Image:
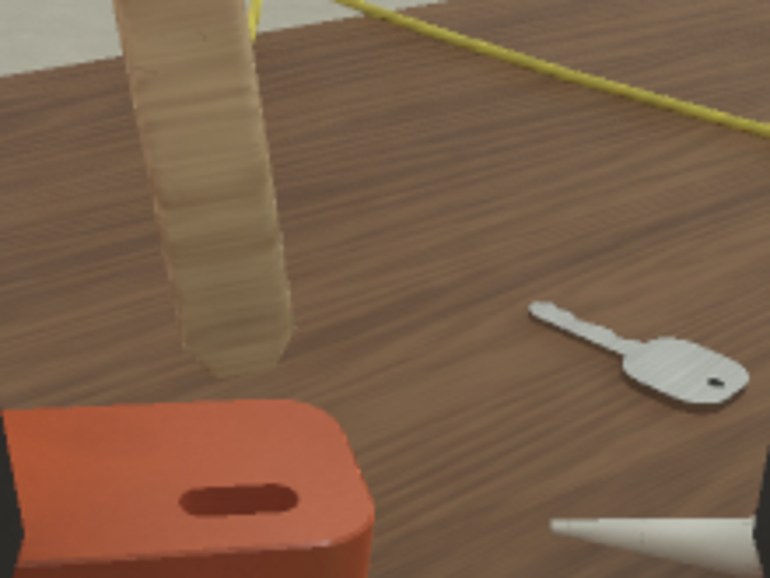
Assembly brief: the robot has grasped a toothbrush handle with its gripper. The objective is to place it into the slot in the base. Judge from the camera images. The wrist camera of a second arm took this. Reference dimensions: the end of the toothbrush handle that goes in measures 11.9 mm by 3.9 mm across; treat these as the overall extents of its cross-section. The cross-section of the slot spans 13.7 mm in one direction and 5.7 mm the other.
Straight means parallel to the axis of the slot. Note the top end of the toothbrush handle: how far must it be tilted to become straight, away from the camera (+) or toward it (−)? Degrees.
2°

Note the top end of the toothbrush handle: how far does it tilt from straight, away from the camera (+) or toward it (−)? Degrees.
-2°

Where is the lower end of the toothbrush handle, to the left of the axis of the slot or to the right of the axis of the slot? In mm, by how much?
0 mm

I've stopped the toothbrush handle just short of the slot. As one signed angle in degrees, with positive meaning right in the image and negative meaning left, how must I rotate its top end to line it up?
12°

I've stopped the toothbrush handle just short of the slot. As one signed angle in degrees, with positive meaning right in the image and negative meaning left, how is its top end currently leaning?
-12°
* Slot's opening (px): [239, 500]
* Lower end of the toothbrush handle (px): [244, 367]
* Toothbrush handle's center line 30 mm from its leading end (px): [197, 102]
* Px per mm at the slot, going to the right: 8.9
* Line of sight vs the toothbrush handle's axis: 58 degrees
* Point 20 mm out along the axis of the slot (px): [249, 346]
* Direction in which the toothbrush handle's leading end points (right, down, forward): [0.10, 0.81, 0.58]
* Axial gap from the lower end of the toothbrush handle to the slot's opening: 18 mm
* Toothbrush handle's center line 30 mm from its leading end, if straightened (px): [261, 96]
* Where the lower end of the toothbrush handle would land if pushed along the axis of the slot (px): [235, 507]
